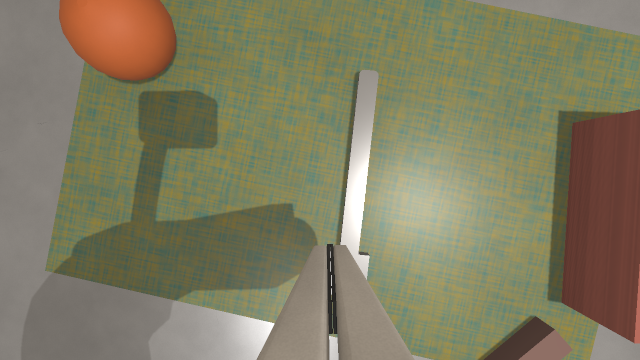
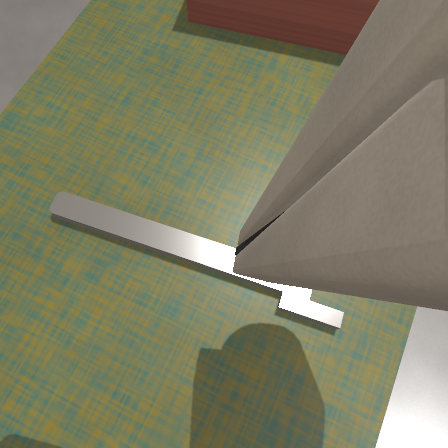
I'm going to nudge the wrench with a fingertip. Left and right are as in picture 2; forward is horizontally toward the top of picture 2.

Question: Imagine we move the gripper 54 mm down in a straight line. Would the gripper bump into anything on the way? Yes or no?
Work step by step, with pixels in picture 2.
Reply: Path of the gripper's tip: (254, 256) to (245, 286)
Height above the table: 94 mm to 40 mm
Nothing is in the way.
Answer: No
